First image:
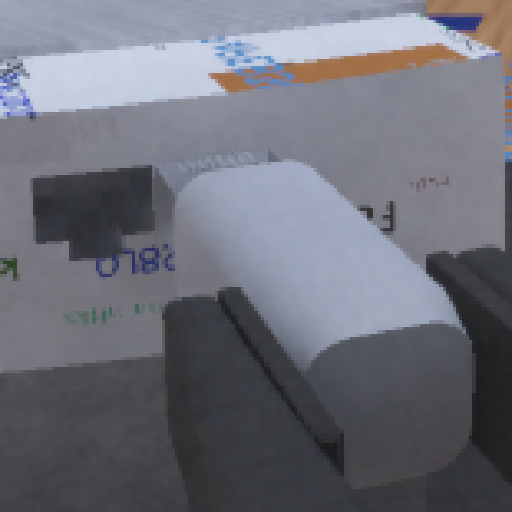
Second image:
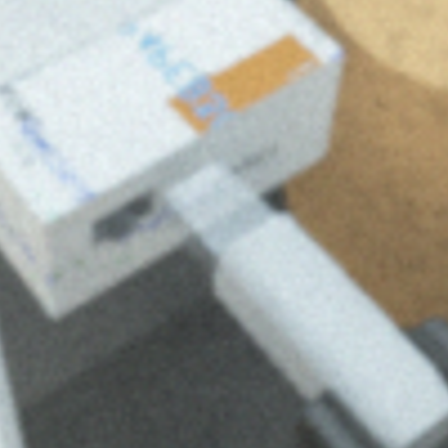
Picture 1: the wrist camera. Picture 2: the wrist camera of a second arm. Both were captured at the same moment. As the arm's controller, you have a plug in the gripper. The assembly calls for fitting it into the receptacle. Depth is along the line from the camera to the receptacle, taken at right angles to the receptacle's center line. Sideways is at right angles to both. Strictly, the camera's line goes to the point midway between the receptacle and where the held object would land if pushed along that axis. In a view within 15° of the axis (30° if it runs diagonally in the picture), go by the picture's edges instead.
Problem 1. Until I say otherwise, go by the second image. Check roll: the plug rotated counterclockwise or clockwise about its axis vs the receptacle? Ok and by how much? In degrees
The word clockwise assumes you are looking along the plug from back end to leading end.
0 degrees

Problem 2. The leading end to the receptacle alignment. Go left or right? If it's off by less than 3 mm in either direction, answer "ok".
left

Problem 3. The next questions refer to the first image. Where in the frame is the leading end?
(212, 187)

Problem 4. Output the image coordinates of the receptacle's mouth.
(94, 205)

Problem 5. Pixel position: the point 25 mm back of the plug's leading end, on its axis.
(280, 273)

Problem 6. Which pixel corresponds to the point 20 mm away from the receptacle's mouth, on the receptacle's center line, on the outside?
(128, 275)

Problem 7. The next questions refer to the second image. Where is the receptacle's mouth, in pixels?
(123, 217)

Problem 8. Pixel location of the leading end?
(190, 186)

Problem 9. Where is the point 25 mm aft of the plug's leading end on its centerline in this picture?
(293, 299)

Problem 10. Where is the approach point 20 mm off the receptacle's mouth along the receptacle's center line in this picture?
(200, 308)

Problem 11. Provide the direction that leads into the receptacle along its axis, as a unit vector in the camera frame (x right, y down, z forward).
[-0.56, -0.60, 0.57]

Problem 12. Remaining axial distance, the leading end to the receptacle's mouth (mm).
2.1 mm

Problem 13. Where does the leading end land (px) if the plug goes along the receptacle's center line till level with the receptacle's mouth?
(182, 178)

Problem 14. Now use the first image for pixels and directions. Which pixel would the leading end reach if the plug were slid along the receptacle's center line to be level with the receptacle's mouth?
(207, 181)
